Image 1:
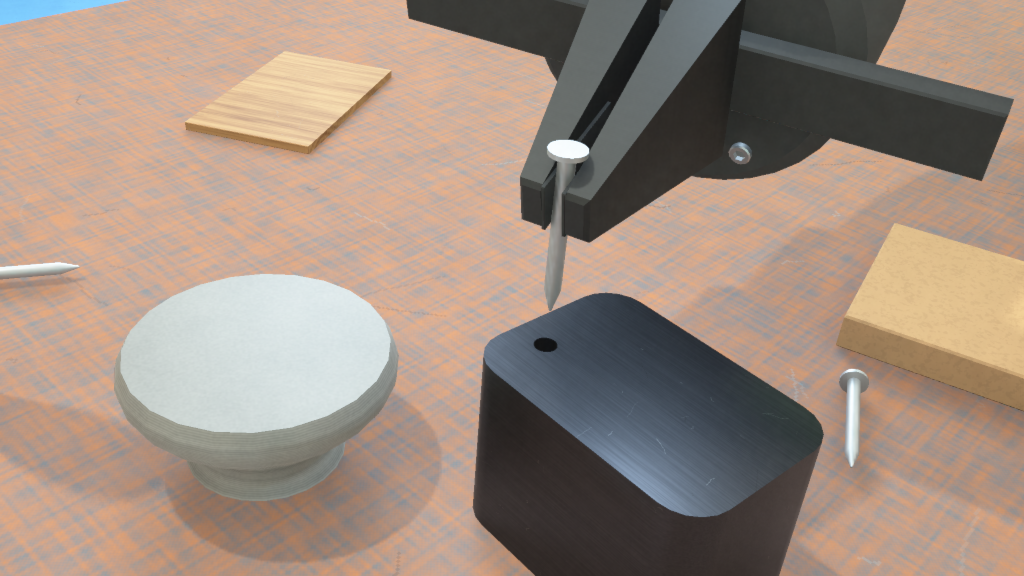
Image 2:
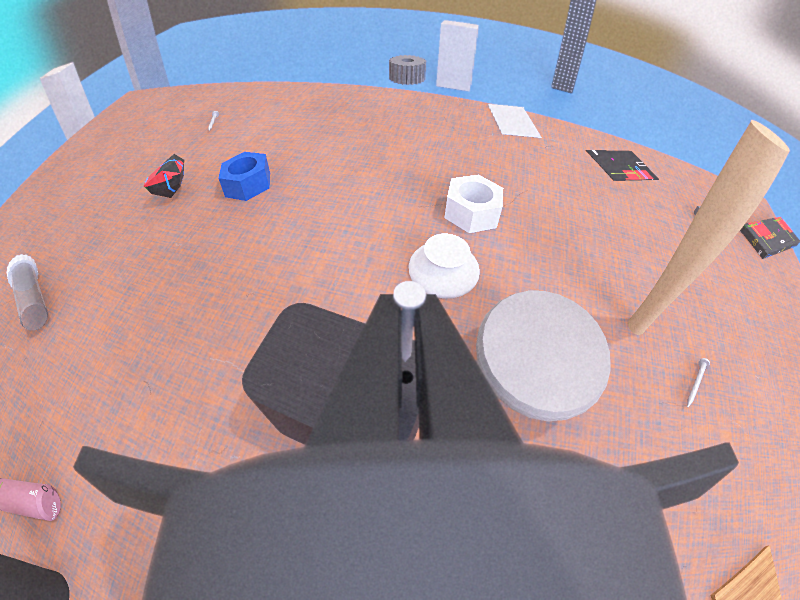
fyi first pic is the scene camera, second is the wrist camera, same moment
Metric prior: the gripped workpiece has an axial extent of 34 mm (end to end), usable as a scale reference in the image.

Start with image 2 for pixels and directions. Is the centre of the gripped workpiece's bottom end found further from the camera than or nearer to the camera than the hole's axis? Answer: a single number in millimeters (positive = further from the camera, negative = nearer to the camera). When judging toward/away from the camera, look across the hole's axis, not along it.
1

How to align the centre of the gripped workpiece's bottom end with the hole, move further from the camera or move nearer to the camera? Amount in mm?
1 mm nearer

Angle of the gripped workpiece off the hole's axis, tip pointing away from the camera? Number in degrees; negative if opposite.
0

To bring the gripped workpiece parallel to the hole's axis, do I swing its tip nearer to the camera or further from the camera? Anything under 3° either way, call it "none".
none

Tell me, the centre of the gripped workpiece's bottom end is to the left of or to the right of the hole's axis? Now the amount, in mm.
1 mm left

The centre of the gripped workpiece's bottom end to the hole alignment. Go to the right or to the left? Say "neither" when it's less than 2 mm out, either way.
neither

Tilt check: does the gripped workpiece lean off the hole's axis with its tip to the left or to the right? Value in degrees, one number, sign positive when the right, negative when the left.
0

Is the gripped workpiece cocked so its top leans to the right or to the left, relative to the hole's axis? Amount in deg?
0°

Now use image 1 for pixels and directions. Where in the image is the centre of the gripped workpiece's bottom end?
(550, 310)

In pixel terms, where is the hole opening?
(545, 344)

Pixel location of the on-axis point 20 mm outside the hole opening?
(555, 259)

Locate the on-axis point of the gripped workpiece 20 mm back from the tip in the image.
(560, 219)

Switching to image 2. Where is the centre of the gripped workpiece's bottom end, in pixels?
(404, 361)

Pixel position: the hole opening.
(406, 377)

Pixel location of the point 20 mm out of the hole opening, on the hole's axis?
(408, 347)

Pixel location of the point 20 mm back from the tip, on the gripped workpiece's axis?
(407, 326)

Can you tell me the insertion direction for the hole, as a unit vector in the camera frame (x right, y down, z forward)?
[-0.02, 0.58, 0.81]

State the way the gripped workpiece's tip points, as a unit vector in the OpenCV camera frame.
[-0.02, 0.58, 0.81]

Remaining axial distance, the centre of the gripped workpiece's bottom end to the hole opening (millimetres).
9 mm

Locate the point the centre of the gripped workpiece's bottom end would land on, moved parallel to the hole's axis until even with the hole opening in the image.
(404, 373)

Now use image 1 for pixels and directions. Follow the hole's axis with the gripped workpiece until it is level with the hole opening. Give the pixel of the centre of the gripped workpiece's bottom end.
(545, 348)
